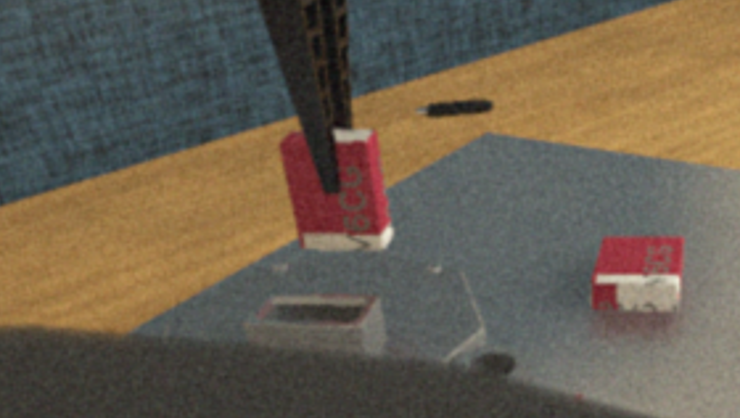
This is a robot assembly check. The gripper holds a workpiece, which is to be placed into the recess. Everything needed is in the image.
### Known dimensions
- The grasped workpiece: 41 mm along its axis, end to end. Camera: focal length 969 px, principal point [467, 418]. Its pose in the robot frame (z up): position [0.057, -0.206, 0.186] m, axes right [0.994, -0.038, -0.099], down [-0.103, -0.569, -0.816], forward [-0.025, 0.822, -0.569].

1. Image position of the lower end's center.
[347, 242]

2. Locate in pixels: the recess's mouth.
[311, 308]

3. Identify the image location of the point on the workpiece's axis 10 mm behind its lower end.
[342, 217]

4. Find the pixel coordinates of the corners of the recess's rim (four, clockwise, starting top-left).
[273, 298], [363, 300], [351, 319], [259, 317]

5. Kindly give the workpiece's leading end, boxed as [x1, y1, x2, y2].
[302, 236, 392, 249]

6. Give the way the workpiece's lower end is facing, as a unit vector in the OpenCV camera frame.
[0.10, 0.82, 0.57]

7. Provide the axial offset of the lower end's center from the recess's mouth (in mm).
6.7

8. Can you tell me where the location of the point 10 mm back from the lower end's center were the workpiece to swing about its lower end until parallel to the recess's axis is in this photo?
[342, 217]

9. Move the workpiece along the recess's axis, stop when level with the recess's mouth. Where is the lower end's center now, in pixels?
[350, 259]

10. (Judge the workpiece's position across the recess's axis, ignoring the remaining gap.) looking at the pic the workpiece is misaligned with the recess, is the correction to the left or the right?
to the left

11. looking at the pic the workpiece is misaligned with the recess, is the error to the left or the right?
to the right

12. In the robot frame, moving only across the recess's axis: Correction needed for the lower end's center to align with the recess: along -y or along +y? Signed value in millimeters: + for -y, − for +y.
37.1

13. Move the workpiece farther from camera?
No

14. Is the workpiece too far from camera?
Yes

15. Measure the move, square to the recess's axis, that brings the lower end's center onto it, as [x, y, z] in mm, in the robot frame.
[-11.1, -37.1, 0.0]

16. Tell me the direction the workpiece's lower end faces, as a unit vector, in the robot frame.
[0.00, 0.00, -1.00]

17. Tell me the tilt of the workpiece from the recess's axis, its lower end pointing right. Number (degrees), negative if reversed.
0

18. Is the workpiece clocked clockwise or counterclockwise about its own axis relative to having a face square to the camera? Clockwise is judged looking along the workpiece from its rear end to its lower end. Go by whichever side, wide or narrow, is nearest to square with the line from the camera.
Clockwise

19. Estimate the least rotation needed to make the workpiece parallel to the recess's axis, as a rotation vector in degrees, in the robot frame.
[0, 0, 0]
